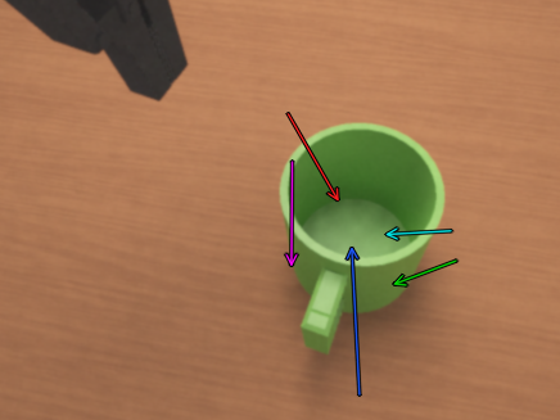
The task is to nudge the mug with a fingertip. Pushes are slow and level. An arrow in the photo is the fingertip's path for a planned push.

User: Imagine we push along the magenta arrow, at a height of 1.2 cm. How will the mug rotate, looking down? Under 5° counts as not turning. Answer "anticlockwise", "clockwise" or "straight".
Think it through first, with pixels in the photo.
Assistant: The push goes from (292, 161) to (291, 264).
In the photo, it goes mostly down.
The center of mass is at (352, 238). Projected to the push's height, it's at (351, 252).
The push's line passes left of the center of mass.
Pushing down, left of the center of mass, turns it counterclockwise.
Answer: anticlockwise
